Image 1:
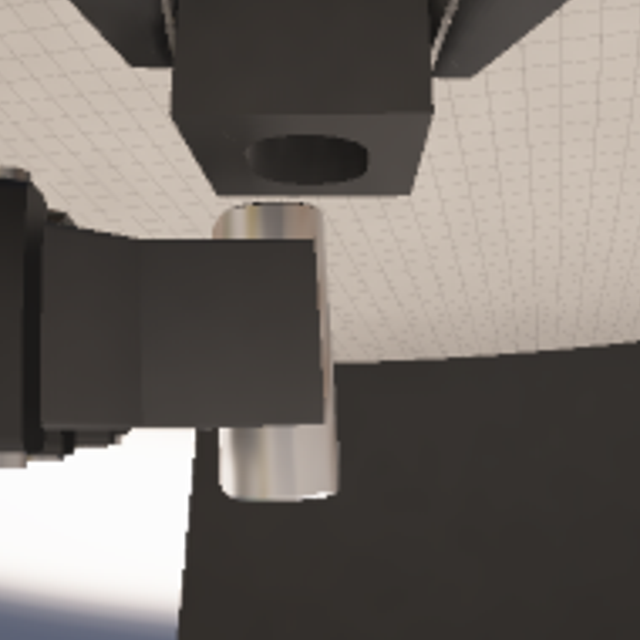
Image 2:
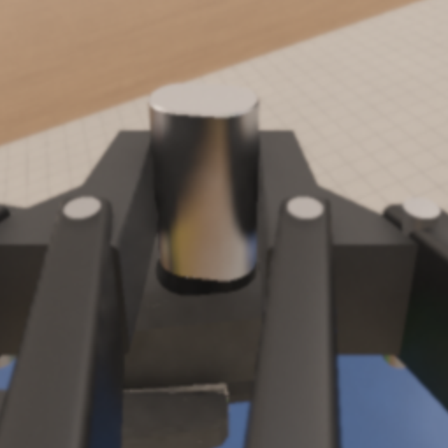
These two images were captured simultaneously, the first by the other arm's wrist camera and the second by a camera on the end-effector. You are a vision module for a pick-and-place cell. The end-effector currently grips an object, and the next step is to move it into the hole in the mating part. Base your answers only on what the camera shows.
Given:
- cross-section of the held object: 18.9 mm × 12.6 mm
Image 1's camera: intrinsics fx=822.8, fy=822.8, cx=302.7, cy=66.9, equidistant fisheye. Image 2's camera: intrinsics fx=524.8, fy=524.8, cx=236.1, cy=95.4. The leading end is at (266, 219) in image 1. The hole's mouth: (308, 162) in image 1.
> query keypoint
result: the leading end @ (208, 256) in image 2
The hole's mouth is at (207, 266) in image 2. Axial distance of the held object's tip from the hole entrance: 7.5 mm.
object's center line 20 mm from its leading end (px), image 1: (273, 380)
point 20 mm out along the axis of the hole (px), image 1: (306, 319)
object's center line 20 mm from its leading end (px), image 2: (205, 167)
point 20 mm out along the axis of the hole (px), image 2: (205, 188)
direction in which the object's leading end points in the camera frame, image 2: [0.00, 0.92, 0.39]
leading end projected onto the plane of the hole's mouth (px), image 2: (208, 284)
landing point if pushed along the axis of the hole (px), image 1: (267, 162)

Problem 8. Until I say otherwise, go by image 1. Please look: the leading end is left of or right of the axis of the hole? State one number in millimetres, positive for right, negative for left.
-5

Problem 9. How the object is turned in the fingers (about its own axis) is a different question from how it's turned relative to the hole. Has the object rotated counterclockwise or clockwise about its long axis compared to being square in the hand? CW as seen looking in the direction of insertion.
clockwise

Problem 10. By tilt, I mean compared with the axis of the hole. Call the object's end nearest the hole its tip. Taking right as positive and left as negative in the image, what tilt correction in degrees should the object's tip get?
3.7°

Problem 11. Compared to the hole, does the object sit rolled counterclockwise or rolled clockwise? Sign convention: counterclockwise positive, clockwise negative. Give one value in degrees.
-16.1

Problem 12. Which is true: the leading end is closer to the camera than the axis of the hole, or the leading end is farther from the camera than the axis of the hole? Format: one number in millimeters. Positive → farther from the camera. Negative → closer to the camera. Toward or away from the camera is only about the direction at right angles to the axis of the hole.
0

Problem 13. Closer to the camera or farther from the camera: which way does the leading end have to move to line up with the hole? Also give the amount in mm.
0 mm
